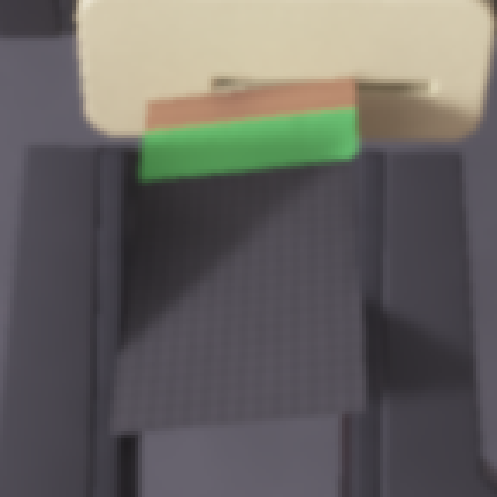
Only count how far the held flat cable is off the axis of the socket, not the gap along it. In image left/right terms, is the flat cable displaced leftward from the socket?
Yes
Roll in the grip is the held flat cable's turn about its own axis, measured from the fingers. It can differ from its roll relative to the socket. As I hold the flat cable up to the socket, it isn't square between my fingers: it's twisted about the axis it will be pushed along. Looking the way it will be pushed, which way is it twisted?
Counterclockwise
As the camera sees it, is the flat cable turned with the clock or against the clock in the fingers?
against
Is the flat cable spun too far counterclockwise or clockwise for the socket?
Counterclockwise
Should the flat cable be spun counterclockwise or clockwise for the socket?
Clockwise
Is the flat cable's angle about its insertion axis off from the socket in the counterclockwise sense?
Yes.
